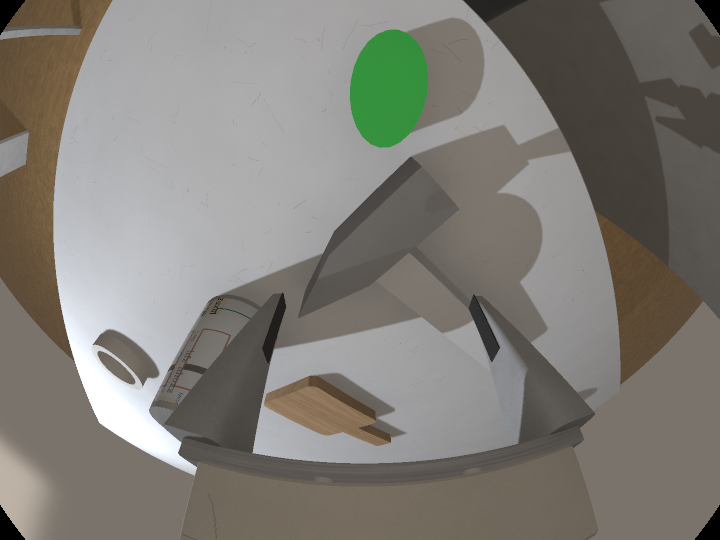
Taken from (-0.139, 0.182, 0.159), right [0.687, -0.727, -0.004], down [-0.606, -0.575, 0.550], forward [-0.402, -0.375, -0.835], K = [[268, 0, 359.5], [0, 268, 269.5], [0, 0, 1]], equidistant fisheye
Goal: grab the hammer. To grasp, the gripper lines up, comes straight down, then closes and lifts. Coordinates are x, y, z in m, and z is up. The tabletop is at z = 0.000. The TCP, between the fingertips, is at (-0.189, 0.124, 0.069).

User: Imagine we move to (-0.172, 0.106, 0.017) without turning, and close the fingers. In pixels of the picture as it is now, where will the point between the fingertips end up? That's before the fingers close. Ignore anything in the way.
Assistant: (414, 246)

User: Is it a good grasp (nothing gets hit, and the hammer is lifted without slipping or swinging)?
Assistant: No

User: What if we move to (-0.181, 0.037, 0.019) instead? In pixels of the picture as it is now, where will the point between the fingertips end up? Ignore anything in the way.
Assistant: (464, 312)

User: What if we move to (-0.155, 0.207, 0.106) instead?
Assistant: (220, 101)

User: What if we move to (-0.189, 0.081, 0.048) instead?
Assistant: (428, 316)

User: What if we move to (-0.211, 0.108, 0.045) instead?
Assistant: (369, 310)

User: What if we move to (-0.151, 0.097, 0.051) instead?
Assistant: (467, 263)

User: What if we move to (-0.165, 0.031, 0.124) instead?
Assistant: (541, 432)

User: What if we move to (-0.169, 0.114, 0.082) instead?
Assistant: (433, 307)
